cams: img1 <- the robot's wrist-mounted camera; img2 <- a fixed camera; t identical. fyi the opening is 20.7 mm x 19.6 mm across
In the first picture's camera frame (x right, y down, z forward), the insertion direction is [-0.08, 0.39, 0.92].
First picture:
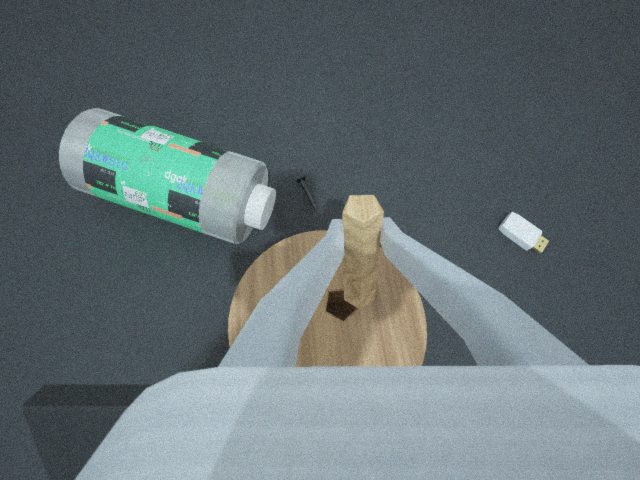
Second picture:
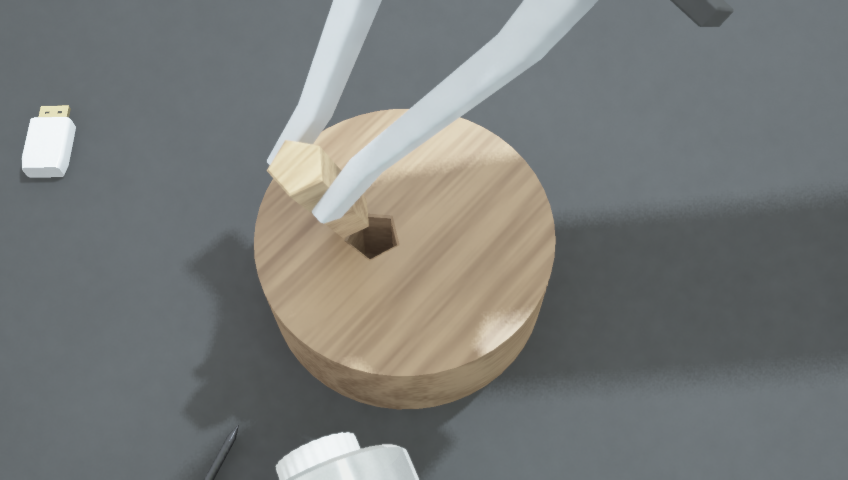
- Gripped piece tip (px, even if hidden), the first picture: (358, 295)
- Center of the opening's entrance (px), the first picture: (341, 303)
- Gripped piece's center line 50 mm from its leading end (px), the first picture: (361, 245)
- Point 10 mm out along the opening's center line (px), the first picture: (343, 300)
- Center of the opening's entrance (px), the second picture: (372, 234)
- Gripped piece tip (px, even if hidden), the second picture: (348, 215)
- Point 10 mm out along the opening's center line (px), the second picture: (371, 223)
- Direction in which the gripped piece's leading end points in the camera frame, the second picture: [0.13, 0.16, 0.98]
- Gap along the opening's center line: 7.1 mm
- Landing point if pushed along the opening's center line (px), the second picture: (350, 223)
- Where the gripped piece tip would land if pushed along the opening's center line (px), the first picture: (356, 298)
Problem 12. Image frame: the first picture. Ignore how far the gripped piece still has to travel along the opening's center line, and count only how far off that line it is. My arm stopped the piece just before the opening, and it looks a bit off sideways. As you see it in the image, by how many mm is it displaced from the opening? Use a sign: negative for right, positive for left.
-10.3 mm
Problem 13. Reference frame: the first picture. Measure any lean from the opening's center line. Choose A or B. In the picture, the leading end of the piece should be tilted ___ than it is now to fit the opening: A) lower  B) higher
B
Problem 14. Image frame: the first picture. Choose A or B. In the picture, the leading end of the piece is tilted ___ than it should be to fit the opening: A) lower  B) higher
A
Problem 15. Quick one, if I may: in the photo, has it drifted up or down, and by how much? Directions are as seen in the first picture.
Up, 3.5 mm
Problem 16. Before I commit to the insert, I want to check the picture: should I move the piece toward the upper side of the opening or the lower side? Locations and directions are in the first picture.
Move it toward the lower side in the picture.
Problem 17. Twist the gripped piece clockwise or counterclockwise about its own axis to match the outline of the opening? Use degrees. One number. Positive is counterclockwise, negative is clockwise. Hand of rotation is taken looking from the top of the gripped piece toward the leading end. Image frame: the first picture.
8
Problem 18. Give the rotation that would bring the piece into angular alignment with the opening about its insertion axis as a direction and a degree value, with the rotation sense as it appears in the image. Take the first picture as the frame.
anticlockwise 8 deg
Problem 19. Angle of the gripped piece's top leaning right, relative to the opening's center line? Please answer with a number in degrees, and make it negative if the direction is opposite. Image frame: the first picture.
-8
